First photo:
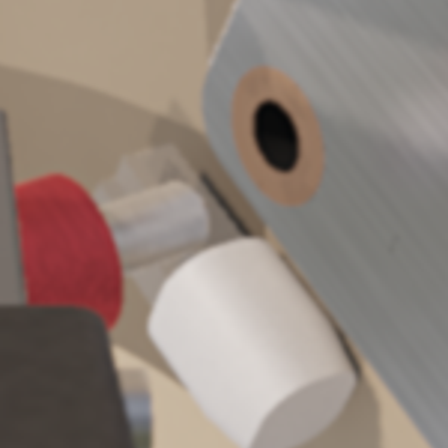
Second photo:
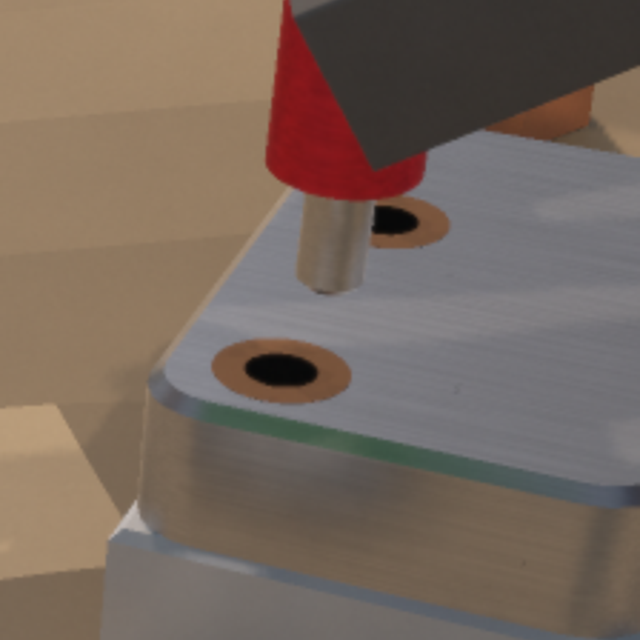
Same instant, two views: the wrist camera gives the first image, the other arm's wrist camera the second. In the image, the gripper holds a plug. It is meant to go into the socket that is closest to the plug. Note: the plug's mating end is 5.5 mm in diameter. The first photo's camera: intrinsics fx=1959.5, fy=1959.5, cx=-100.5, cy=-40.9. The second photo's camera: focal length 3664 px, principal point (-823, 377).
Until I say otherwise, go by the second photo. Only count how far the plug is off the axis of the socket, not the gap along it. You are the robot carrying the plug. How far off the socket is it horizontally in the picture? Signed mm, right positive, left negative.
+3.0 mm
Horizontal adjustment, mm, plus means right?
-3.0 mm
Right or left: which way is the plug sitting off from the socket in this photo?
right
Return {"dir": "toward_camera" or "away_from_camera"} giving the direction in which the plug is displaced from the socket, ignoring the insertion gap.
{"dir": "toward_camera"}
